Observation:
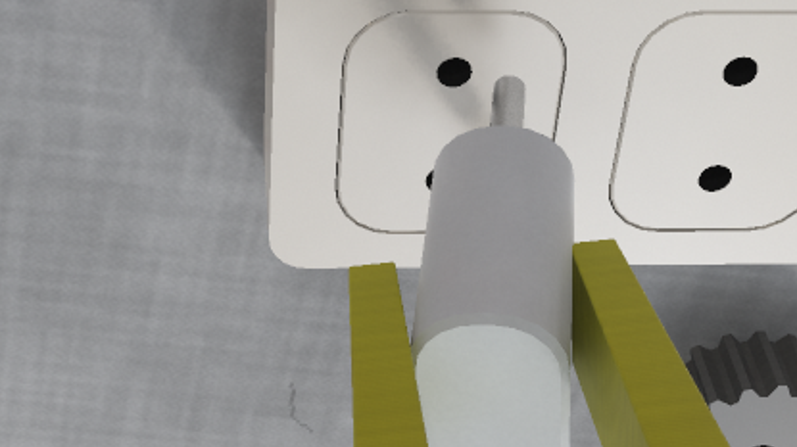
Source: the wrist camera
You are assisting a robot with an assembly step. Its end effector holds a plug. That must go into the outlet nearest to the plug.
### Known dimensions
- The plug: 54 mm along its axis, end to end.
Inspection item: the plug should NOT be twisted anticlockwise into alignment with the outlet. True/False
True
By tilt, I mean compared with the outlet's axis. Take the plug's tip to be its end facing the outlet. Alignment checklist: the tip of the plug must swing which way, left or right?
left
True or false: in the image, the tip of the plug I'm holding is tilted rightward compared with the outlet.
True
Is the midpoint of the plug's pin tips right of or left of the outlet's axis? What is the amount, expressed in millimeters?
right, 8.1 mm
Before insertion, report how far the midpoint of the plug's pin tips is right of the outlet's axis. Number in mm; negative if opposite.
8.1
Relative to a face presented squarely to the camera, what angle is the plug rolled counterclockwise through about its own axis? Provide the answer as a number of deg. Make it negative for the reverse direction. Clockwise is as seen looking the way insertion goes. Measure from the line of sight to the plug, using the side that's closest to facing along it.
4
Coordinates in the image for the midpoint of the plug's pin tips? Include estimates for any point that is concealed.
[510, 142]
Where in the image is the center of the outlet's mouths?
[448, 127]
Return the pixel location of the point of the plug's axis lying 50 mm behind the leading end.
[491, 397]
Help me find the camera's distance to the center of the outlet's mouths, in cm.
23.7 cm
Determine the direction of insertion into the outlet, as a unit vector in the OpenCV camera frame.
[-0.05, -0.62, 0.79]
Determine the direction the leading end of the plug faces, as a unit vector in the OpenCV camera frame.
[0.14, -0.63, 0.77]
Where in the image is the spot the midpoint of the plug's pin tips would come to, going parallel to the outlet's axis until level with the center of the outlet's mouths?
[504, 118]
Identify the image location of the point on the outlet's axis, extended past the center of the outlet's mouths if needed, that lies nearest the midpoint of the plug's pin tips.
[453, 150]
